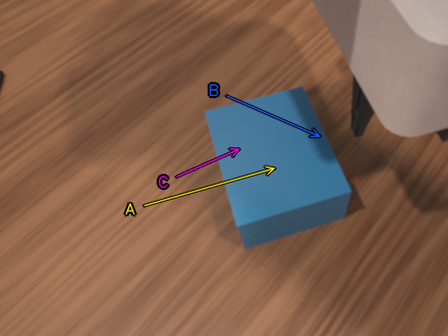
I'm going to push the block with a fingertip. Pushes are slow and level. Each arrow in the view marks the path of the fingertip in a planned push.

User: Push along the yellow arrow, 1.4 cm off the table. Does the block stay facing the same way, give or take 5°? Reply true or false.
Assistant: true
